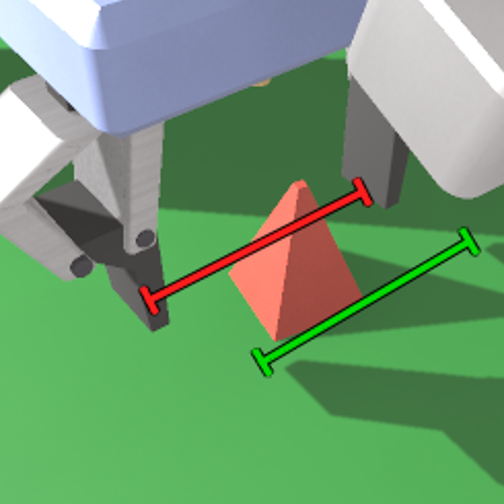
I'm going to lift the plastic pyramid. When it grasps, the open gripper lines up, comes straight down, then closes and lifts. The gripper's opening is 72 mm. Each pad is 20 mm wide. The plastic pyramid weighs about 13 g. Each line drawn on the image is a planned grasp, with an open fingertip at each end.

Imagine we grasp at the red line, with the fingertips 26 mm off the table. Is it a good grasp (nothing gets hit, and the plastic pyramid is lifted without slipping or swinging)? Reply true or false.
true
